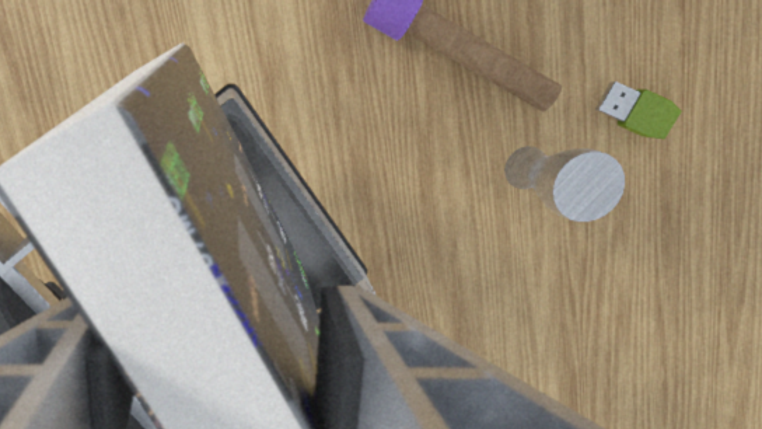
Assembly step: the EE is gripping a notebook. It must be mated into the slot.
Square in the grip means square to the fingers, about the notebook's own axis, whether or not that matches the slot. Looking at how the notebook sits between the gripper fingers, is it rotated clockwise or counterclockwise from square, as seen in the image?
Counterclockwise

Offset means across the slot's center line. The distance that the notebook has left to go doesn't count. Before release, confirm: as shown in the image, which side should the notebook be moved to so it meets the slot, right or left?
Right

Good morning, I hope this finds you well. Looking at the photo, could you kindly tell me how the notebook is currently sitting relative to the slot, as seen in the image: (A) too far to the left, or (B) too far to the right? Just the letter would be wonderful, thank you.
A

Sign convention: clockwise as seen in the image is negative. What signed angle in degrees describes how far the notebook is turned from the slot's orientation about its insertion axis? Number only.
-9.0

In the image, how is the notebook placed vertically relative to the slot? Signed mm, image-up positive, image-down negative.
+20 mm

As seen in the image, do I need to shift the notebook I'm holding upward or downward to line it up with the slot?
downward

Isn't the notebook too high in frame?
Yes
